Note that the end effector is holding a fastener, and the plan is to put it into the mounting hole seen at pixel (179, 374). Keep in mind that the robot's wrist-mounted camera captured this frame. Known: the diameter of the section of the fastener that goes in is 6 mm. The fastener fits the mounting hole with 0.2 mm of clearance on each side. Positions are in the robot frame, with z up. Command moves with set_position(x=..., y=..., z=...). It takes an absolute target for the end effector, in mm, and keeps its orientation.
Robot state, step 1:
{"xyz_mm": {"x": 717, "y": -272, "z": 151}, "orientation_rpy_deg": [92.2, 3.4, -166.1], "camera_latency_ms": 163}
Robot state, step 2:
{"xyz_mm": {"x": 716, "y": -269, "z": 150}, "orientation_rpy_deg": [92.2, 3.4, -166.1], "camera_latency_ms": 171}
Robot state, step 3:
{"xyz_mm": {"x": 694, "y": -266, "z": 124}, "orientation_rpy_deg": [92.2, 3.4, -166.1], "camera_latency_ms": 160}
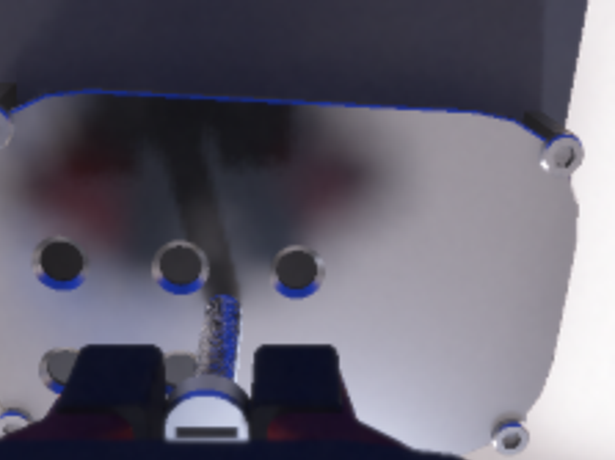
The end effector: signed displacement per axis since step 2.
{"x": -22, "y": 3, "z": -26}
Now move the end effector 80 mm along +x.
set_position(x=774, y=-266, z=124)
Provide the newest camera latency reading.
160 ms
